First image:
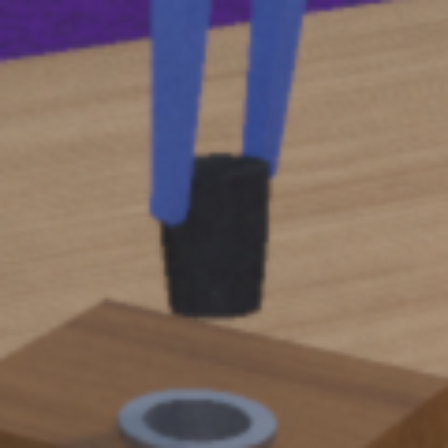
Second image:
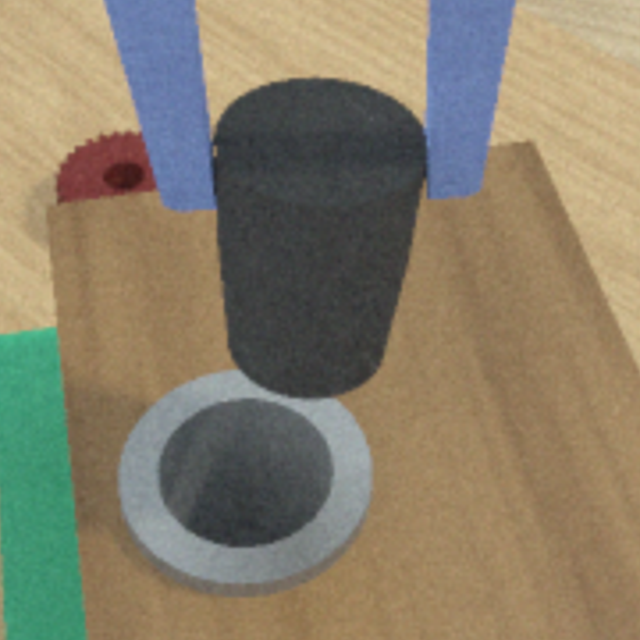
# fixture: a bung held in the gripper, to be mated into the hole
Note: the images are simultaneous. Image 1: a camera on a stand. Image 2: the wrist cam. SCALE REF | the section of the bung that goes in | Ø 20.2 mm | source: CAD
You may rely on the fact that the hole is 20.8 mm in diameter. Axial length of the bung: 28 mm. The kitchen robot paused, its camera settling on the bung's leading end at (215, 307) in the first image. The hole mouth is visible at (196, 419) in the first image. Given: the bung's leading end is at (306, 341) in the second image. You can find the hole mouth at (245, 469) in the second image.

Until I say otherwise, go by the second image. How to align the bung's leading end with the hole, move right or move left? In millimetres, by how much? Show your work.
Bottom at (306, 341), hole at (245, 469)
Gap along the axis ≈ 20.7 mm
Pushed straight in, it lands at (305, 452)
Its miss has a component of 60.1 px right
Scale that way ≈ 8.43 px/mm
Offset = 60.1 / 8.43 = 7.1 mm
Answer: 7.1 mm left

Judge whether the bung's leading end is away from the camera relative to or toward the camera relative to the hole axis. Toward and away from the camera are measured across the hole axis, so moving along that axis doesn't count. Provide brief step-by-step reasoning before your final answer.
The second image: bottom at (306, 341), hole at (245, 469)
The first image: bottom at (215, 307), hole at (196, 419)
Let g be the gap along the axis, d the offset away from the second image's camera, and s the offset to the right in the second image
s ≈ 7.1 mm
In the second image it looks 13.4 mm out along the axis: 0.57 g + 0.82 d - 0.03 s = 13.4
In the first image it looks 21.7 mm out along the axis: 0.92 g + 0.25 d + 0.31 s = 21.7
Solving: g = 20.6 mm, d = 2.3 mm
Answer: away

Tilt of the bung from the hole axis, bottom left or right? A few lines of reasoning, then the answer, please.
Bottom at (306, 341)
20 mm back along its center line: (317, 200)
If it were straight, that would be at (307, 214)
The difference has a component of 9.8 px right
At about 9.81 px/mm, that's 9.8 / 9.81 = 1.0 mm
Its rear end leans asin(1.0 / 20) = 3° that way, so its bottom points left
Answer: left

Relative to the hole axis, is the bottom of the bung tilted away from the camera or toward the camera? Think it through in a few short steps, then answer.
If it were straight, the bung would be seen about 40° from end-on
It's seen about 46° from end-on
Its rear end leans 46 - 40 = 6° away from the camera, so its bottom points toward the camera
Answer: toward
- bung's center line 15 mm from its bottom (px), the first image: (214, 231)
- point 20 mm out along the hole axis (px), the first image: (200, 323)
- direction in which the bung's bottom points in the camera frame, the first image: [0.07, 0.97, 0.25]
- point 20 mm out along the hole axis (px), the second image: (241, 362)
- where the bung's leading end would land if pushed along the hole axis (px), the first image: (211, 406)

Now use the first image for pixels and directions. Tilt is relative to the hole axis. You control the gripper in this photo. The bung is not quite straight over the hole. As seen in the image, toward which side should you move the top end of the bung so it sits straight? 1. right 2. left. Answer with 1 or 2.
1

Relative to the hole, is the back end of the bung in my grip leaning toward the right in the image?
No
